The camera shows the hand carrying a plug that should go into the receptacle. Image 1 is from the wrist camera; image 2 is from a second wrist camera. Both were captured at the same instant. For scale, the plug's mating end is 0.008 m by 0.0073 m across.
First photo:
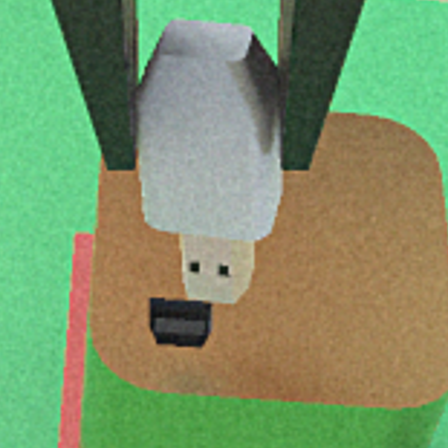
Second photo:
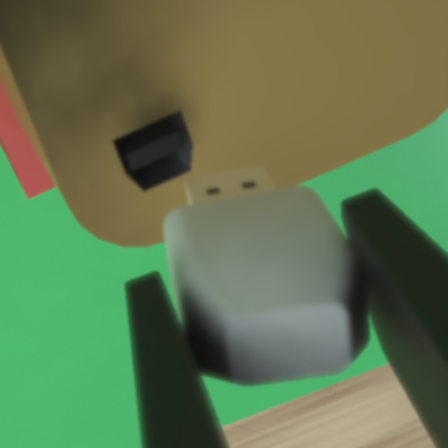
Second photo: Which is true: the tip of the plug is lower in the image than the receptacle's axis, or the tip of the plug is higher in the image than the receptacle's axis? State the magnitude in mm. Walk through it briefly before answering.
Tip at (227, 203), receptacle at (157, 153)
Gap along the axis ≈ 12.7 mm
Pushed straight in, it lands at (191, 164)
Its miss has a component of 11.1 px down in the image
Scale that way ≈ 8.32 px/mm
Offset = 11.1 / 8.32 = 1.3 mm
Final answer: Lower, 1.3 mm
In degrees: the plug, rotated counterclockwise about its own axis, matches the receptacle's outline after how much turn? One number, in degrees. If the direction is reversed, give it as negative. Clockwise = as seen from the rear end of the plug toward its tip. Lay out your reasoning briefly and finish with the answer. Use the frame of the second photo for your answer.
Across its tip, its midline runs from (188, 210) to (266, 197)
Matched to the receptacle, that would run from (190, 217) to (264, 190)
So it's rolled about 12° clockwise
Final answer: 12
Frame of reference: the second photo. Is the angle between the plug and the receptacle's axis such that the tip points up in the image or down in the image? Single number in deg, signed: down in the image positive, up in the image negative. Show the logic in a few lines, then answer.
Tip at (227, 203)
30 mm back along its center line: (275, 316)
If it were straight, that would be at (340, 330)
The difference has a component of 12.1 px up in the image
At about 10.66 px/mm, that's 12.1 / 10.66 = 1.1 mm
Its rear end leans asin(1.1 / 30) = 2° that way, so its tip points down in the image
Final answer: 2
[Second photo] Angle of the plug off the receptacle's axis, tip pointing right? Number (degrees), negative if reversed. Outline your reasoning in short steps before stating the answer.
Tip at (227, 203)
30 mm back along its center line: (275, 316)
If it were straight, that would be at (340, 330)
The difference has a component of 64.2 px left
At about 11.52 px/mm, that's 64.2 / 11.52 = 5.6 mm
Its rear end leans asin(5.6 / 30) = 11° that way, so its tip points right
Final answer: 11
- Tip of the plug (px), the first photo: (216, 281)
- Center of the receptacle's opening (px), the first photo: (180, 322)
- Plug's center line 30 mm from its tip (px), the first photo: (207, 84)
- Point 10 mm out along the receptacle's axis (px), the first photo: (188, 274)
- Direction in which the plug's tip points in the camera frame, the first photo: [0.04, 0.70, 0.72]
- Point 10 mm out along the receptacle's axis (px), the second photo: (182, 183)
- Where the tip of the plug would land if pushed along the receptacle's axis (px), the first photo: (205, 343)
